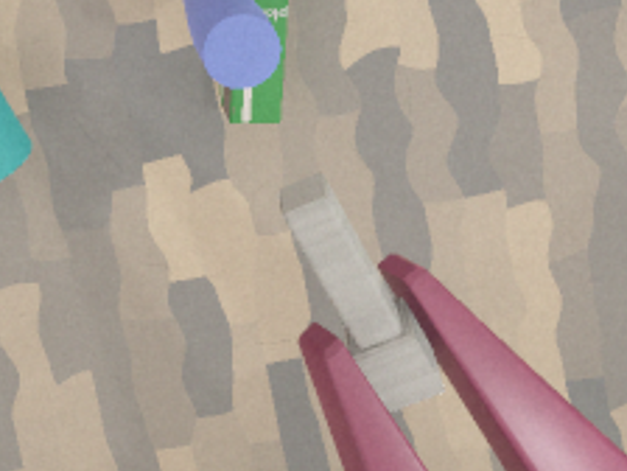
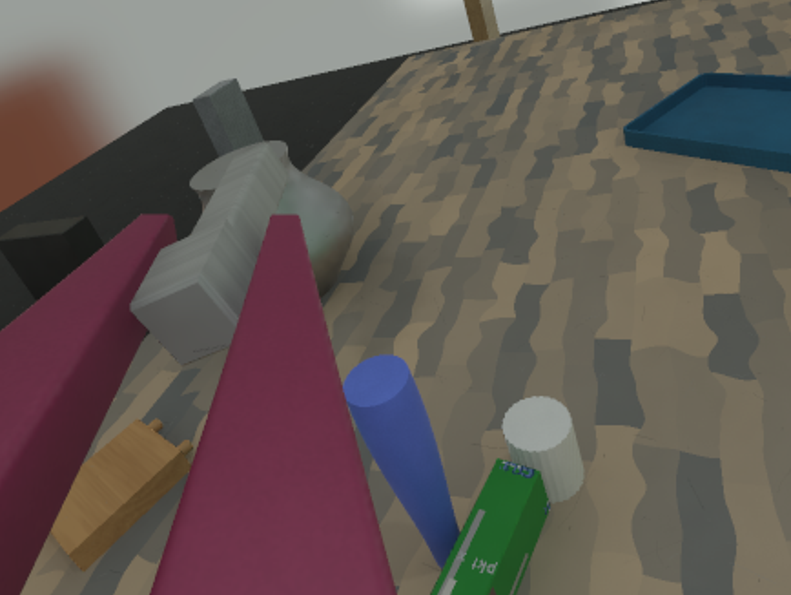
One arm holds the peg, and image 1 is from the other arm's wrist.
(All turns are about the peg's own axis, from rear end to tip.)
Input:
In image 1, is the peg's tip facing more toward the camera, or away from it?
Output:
Toward

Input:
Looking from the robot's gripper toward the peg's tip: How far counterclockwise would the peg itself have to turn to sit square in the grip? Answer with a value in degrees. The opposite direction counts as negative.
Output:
-28
